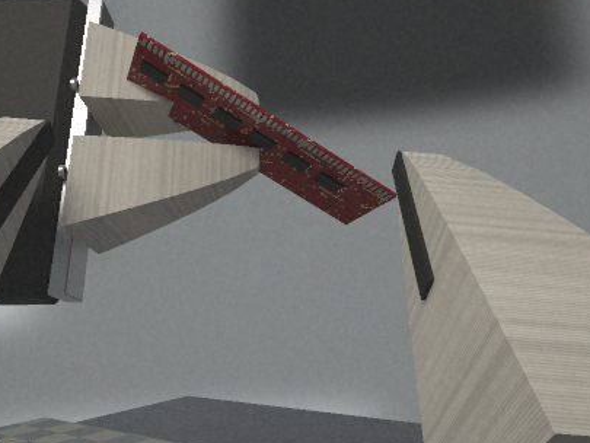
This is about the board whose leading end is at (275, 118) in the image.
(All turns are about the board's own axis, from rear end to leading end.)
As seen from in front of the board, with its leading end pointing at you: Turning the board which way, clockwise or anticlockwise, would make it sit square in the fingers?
Anticlockwise
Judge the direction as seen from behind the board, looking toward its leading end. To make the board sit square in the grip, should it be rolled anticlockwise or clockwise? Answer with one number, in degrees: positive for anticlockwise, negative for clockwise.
-25
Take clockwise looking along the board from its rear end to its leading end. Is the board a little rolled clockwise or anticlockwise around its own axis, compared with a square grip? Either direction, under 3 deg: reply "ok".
Anticlockwise
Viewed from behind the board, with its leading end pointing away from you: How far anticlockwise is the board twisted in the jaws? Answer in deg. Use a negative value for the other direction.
25
